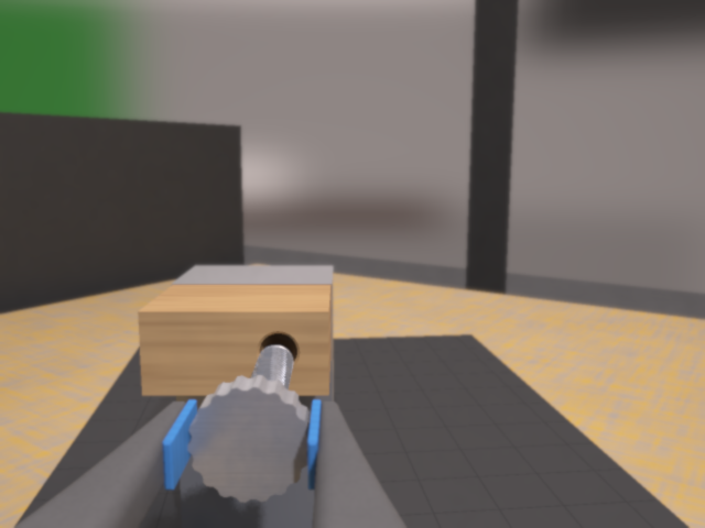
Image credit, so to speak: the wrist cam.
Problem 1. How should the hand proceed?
It's lined up and straight, so slide it straight in.
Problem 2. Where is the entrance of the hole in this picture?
(278, 352)
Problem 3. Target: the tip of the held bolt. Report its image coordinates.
(275, 361)
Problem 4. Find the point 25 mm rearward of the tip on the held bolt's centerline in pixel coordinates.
(265, 395)
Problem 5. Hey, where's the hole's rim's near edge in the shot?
(283, 334)
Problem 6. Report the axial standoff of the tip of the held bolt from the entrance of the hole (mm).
9.4
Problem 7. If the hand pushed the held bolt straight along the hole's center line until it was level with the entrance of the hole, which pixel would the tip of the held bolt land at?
(279, 351)
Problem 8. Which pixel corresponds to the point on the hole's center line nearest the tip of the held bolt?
(274, 362)
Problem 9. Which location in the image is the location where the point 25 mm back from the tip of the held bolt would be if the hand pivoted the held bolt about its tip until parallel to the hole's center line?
(265, 395)
